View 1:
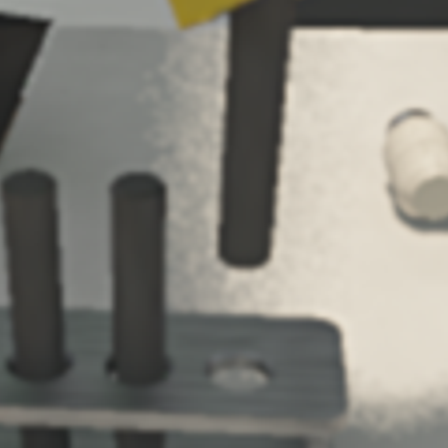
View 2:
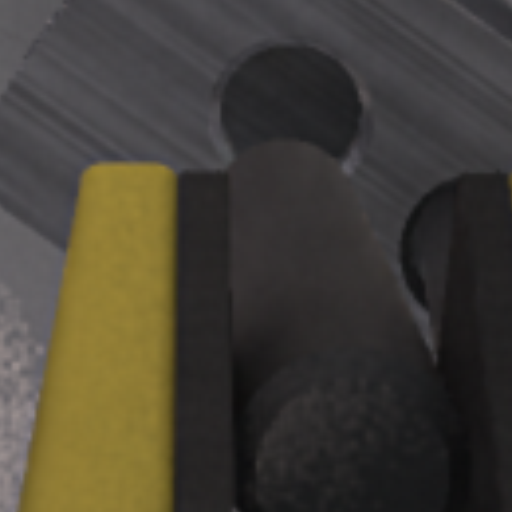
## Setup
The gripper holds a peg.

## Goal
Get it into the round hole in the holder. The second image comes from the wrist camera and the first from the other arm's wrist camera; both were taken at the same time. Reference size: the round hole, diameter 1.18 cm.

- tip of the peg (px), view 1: [244, 257]
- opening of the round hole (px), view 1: [240, 369]
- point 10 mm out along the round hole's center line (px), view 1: [242, 325]
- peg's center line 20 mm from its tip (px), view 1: [250, 162]
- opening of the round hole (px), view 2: [290, 117]
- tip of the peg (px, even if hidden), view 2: [283, 208]
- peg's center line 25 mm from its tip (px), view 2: [302, 281]
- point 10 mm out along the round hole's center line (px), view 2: [288, 148]
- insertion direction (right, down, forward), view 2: [0.05, -0.12, 0.99]
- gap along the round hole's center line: 0.0241 m
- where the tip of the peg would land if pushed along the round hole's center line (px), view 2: [289, 125]
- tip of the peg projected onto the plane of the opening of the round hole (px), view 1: [238, 367]
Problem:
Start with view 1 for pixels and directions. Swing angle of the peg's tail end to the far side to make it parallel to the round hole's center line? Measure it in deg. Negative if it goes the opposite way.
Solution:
7
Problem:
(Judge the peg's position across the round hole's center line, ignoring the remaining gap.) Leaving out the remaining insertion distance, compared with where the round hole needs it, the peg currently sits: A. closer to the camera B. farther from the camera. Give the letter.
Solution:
B
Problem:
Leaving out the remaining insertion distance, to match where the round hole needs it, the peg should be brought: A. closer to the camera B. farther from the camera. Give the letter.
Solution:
A
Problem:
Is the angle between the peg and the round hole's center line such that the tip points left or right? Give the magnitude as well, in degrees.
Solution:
1° left
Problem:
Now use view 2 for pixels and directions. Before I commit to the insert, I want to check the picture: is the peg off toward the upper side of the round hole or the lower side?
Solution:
It's off toward the lower side in the picture.
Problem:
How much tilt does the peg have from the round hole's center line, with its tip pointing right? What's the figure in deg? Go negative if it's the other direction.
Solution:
-4
